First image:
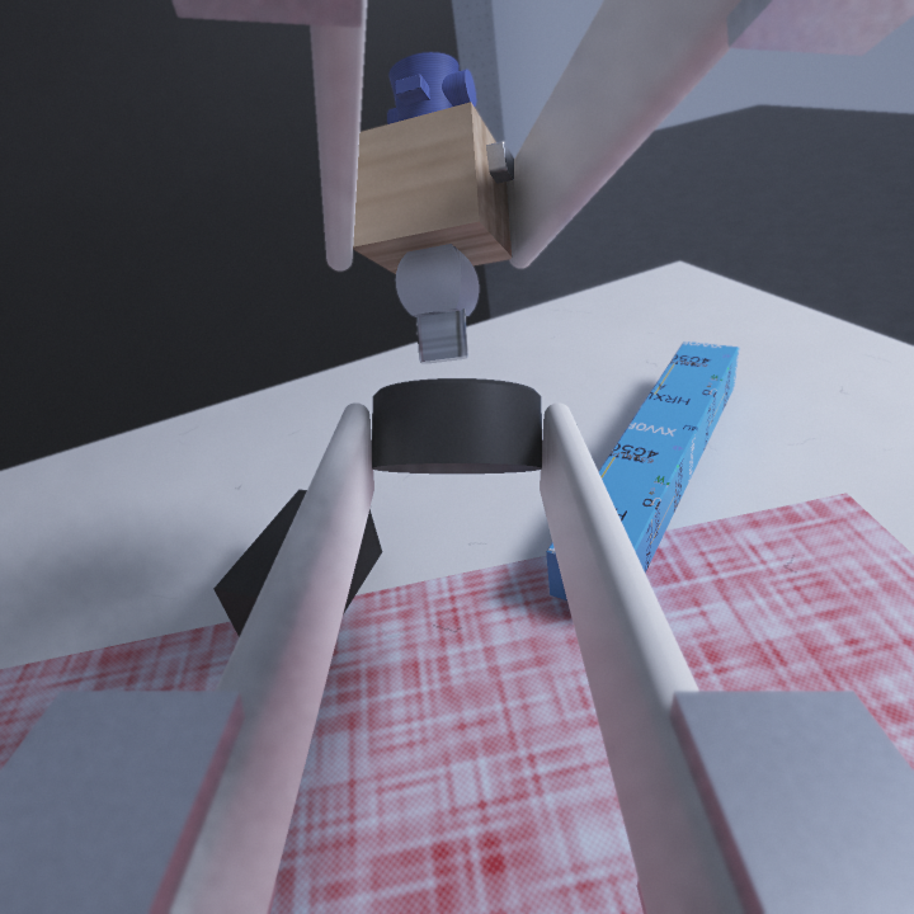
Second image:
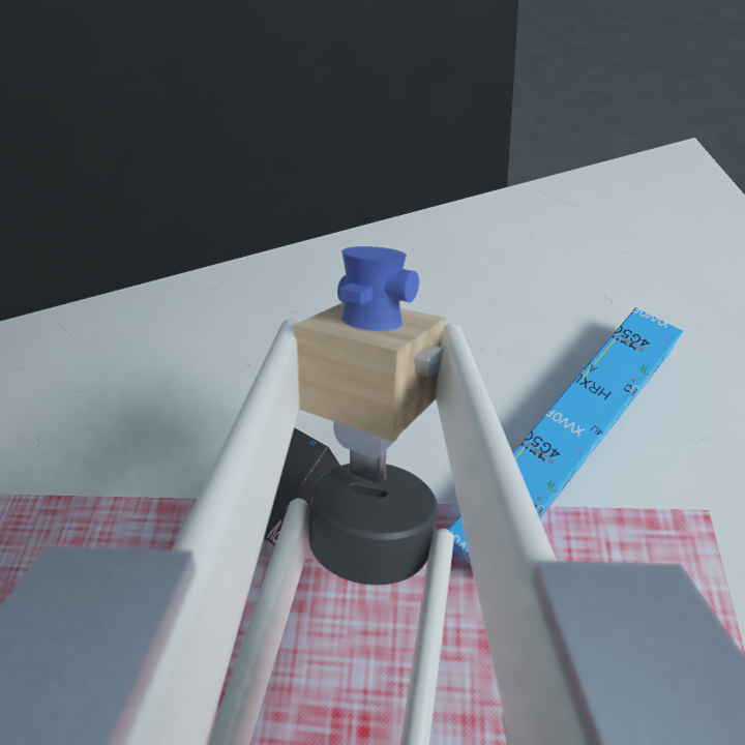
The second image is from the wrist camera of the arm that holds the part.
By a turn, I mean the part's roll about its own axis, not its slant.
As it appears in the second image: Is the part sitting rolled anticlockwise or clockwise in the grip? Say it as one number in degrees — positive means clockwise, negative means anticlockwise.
30
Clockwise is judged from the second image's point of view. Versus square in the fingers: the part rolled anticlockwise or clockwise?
clockwise
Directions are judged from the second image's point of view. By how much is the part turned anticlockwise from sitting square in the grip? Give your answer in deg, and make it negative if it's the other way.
-30
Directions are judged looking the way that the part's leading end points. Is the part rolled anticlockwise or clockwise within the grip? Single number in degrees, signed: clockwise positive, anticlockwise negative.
30
